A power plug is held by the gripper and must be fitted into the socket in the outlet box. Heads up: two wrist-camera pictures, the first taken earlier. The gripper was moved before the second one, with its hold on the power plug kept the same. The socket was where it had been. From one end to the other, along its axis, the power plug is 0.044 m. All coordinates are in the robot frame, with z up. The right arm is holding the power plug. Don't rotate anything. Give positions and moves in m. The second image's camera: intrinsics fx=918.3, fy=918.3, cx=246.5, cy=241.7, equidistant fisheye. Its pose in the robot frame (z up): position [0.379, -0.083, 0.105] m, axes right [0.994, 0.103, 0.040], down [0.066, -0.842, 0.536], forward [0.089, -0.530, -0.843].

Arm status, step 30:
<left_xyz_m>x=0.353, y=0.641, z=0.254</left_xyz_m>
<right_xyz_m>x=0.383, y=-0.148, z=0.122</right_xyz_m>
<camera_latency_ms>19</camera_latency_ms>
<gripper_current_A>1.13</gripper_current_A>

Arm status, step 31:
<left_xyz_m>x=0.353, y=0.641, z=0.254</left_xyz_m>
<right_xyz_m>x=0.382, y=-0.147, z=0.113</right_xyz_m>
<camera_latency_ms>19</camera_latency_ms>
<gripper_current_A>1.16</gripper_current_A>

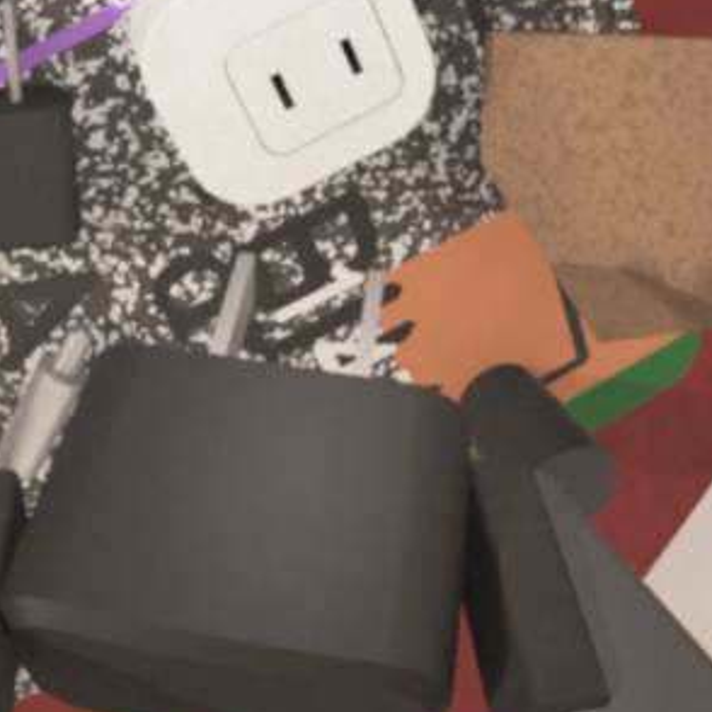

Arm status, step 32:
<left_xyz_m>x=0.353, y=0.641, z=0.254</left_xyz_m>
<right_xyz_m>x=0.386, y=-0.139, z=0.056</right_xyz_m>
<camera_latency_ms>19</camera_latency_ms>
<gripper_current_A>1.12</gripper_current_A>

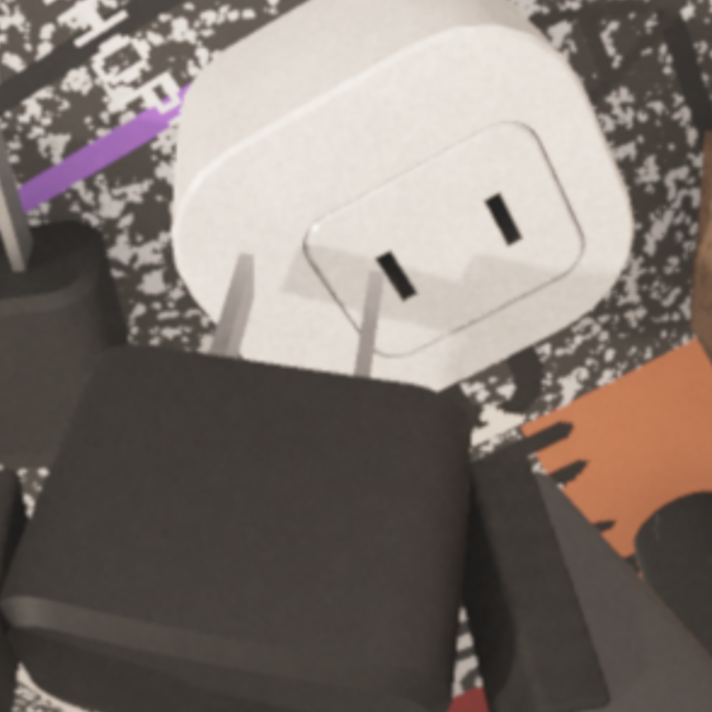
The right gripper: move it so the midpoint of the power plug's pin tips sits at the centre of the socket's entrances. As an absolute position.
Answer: x=0.401, y=-0.136, z=0.052
